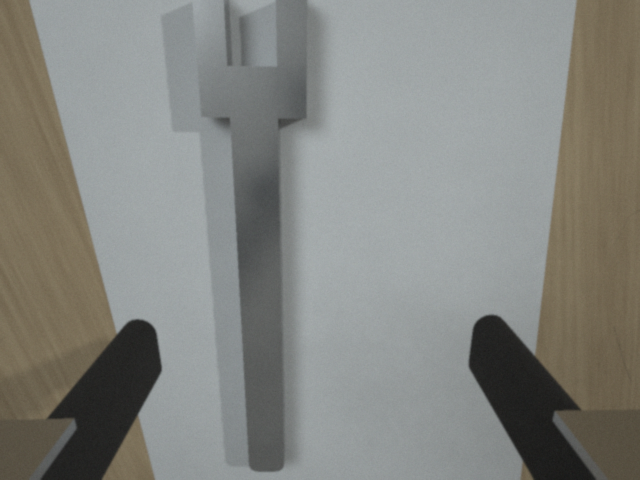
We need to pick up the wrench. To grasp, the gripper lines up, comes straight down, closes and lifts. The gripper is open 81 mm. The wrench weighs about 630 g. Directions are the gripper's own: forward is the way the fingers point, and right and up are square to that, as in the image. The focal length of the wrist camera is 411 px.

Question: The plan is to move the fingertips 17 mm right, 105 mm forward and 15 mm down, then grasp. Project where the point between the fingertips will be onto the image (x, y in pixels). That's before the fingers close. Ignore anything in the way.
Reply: (348, 254)

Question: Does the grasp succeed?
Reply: No

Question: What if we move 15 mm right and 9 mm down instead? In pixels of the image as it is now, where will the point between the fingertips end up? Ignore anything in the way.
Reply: (370, 371)
